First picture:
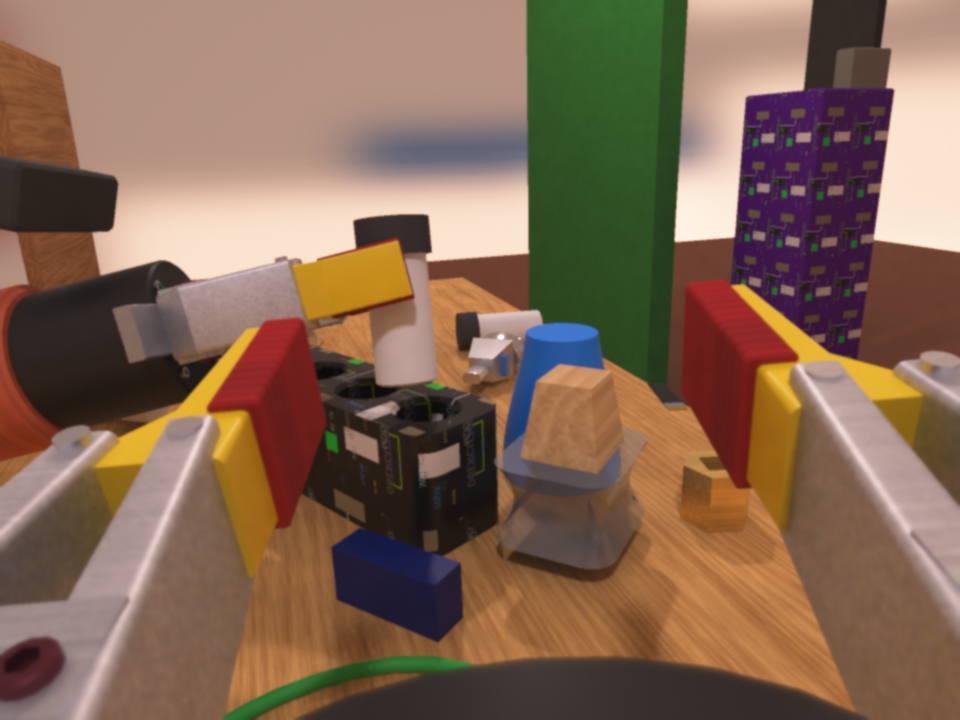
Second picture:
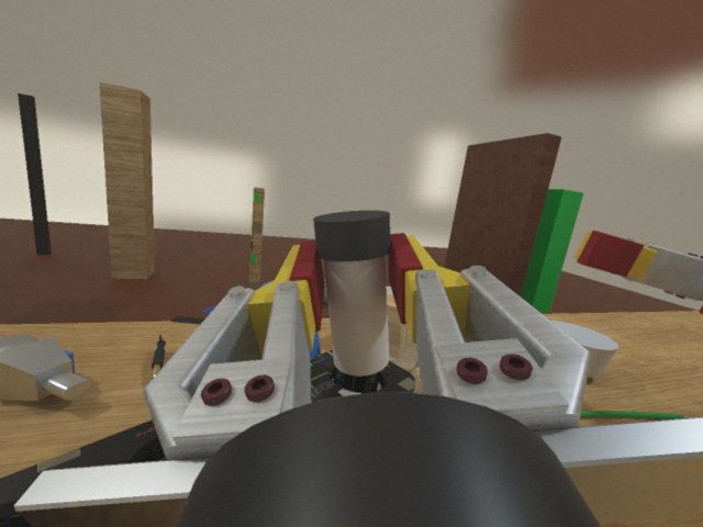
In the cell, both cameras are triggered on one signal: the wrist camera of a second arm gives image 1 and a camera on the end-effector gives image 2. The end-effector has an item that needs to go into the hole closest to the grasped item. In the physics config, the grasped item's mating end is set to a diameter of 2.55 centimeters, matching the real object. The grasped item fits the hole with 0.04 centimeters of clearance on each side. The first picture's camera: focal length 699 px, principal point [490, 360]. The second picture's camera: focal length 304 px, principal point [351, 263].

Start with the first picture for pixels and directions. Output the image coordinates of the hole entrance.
[426, 408]

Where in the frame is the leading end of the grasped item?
[407, 382]

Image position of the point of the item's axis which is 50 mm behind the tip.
[395, 260]

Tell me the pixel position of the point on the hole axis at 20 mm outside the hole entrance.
[424, 362]

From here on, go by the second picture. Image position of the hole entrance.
[358, 373]

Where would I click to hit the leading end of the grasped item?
[361, 360]

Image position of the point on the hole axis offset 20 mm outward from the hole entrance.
[363, 336]

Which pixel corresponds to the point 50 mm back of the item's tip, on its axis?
[354, 255]

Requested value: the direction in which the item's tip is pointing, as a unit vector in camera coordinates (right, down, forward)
[0.07, 0.96, 0.28]

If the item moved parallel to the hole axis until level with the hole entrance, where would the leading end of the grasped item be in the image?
[358, 382]

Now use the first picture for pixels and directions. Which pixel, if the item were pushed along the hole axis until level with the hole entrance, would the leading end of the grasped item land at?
[409, 408]

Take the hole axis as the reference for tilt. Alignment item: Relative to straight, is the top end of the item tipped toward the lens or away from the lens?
The top end is tipped 11° away from the lens.

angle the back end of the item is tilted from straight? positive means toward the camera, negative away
-11°

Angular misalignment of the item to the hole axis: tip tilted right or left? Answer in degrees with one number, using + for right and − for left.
+2

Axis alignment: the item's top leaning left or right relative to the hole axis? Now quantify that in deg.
Left, 2°

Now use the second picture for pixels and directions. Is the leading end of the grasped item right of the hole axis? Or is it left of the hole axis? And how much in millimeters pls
Right, 0.7 mm
